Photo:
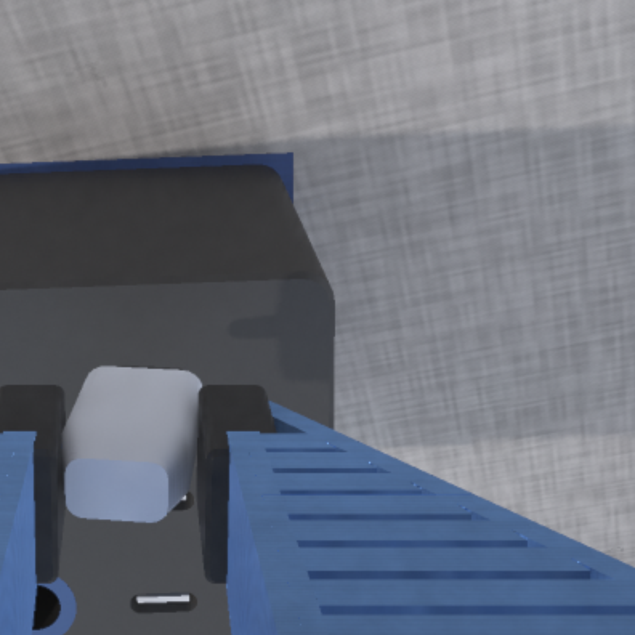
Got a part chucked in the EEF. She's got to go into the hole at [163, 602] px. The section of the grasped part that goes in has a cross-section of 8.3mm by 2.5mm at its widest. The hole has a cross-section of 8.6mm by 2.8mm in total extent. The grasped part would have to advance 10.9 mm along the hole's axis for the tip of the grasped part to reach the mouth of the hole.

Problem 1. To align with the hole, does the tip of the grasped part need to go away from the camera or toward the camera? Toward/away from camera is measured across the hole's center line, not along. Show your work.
Tip at (152, 376), hole at (163, 602)
Gap along the axis ≈ 10.9 mm
Pushed straight in, it lands at (150, 339)
Its miss has a component of 263.4 px toward the camera
Scale that way ≈ 7.29 px/mm
Offset = 263.4 / 7.29 = 36.1 mm
Answer: Away

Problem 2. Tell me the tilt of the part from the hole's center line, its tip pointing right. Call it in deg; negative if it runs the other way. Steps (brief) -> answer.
Tip at (152, 376)
20 mm back along its center line: (127, 454)
If it were straight, that would be at (155, 460)
The difference has a component of 27.4 px left
At about 10.41 px/mm, that's 27.4 / 10.41 = 2.6 mm
Its back end leans asin(2.6 / 20) = 7° that way, so its tip points right
Answer: 7

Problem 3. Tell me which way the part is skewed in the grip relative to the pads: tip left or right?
Right

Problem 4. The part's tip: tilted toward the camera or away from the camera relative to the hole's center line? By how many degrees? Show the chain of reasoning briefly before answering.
Tip at (152, 376)
20 mm back along its center line: (127, 454)
If it were straight, that would be at (155, 460)
The difference has a component of 6.4 px toward the camera
At about 9.43 px/mm, that's 6.4 / 9.43 = 0.7 mm
Its back end leans asin(0.7 / 20) = 2° that way, so its tip points away from the camera
Answer: Away, 2°

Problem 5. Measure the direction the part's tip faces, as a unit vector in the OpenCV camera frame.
[0.13, -0.25, 0.96]

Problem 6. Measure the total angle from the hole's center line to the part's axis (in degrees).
8°
